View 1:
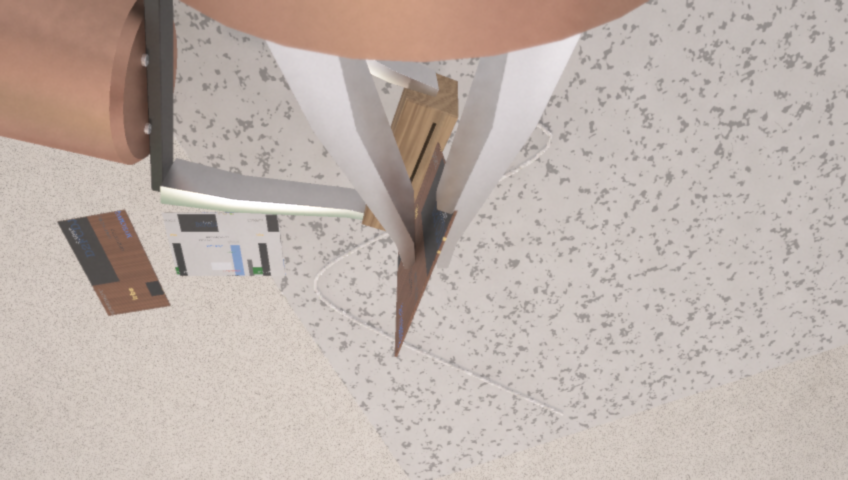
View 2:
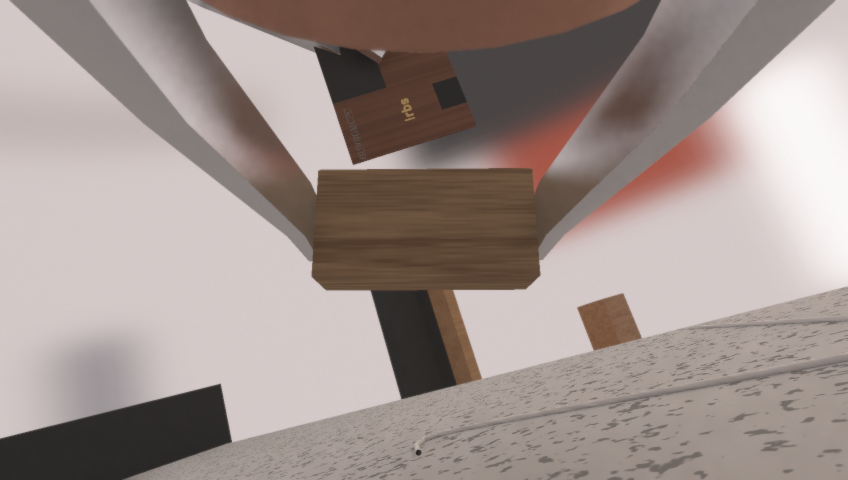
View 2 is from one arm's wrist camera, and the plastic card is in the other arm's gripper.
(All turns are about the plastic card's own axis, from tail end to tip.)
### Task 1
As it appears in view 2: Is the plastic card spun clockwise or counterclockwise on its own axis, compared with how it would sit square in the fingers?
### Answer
Counterclockwise
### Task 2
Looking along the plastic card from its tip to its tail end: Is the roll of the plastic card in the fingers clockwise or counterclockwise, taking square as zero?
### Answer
Counterclockwise
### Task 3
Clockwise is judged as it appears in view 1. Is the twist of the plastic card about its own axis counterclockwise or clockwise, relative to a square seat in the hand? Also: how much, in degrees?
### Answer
Clockwise, 21 degrees
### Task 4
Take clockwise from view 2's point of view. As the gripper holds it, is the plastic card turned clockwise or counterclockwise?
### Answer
Counterclockwise
